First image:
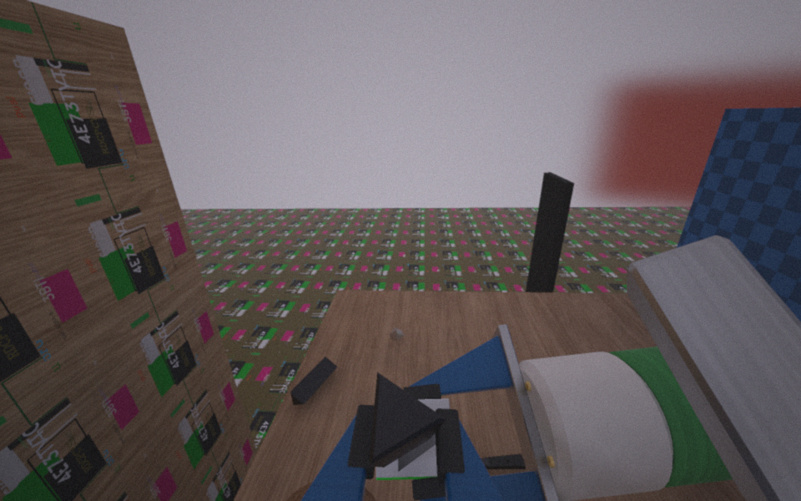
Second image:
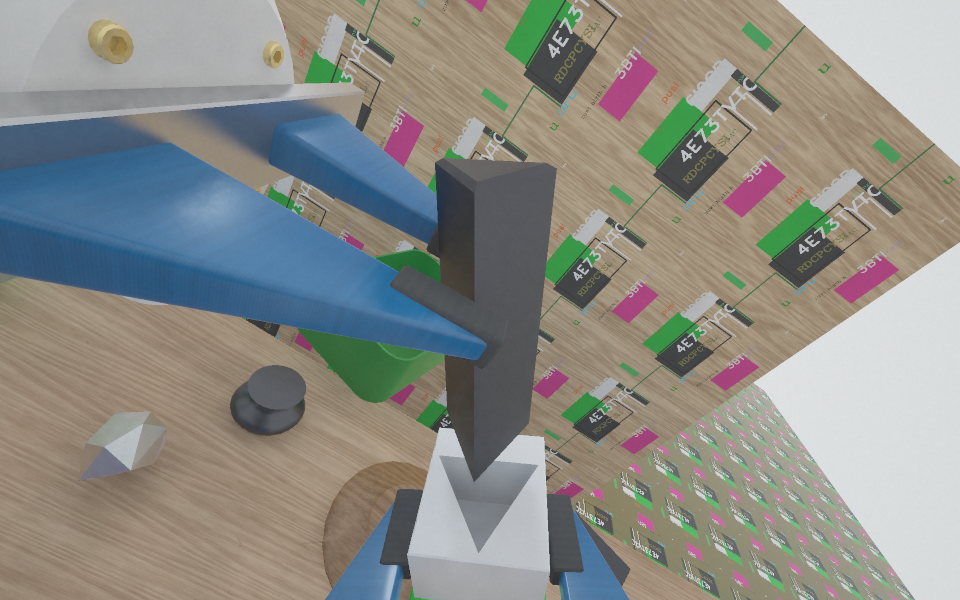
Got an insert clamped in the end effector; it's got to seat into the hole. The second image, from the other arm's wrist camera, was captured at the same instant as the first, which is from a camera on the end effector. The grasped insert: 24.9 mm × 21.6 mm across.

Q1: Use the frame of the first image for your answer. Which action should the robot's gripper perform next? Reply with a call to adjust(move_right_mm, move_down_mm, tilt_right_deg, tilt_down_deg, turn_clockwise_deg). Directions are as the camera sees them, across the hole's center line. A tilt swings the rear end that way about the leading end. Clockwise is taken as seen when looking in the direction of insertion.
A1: adjust(7.0, -1.6, 0, 0, -4)
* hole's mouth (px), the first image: (414, 435)
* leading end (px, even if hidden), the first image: (400, 437)
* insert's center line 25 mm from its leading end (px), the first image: (400, 432)
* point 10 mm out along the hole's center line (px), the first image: (415, 434)
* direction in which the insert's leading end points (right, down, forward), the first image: [0.01, 0.56, 0.83]
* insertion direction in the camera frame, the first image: [0.01, 0.56, 0.83]
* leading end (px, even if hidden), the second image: (483, 439)
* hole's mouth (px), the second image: (485, 486)
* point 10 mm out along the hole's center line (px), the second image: (486, 464)
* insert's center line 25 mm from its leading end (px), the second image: (484, 373)
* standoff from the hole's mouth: 11 mm
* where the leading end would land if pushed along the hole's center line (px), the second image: (482, 464)
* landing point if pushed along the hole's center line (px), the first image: (401, 439)
